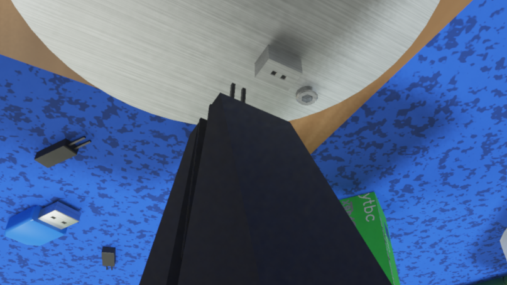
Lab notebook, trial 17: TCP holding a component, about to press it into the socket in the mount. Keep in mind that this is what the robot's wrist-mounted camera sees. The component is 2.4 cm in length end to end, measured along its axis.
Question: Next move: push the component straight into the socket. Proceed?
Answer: No. Tilt the component's rear end 2° to the right, pivoting on its tip. Move the component 8.8 mm to the right and 3.0 mm away from the viewer. Then slide it straight in.
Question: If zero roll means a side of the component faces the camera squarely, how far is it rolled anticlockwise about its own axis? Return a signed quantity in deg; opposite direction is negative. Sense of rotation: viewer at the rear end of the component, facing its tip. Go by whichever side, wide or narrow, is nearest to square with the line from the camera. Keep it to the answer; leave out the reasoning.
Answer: -25
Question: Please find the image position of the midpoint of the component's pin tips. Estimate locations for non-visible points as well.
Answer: (238, 86)
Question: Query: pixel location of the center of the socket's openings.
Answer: (278, 75)
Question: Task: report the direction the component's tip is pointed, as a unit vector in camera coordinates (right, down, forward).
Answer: [0.01, -0.77, 0.64]
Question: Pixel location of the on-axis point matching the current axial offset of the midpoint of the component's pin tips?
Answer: (280, 96)
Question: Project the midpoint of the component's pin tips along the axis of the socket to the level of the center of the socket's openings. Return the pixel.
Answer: (238, 66)
